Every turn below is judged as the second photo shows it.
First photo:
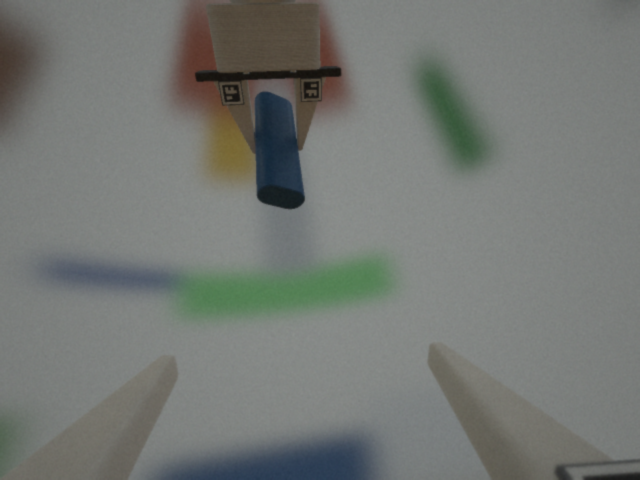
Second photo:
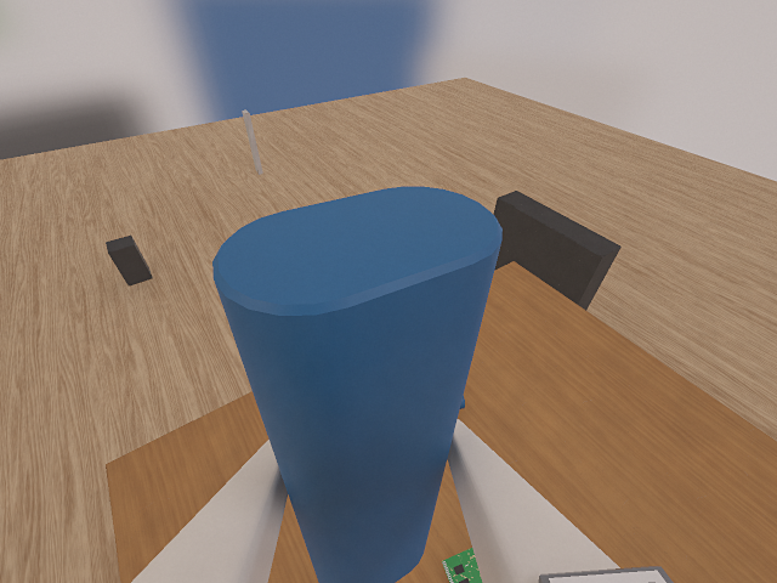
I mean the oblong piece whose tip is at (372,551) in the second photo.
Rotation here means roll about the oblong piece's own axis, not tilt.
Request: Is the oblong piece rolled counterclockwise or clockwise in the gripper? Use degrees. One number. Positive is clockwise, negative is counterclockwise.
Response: -26.4
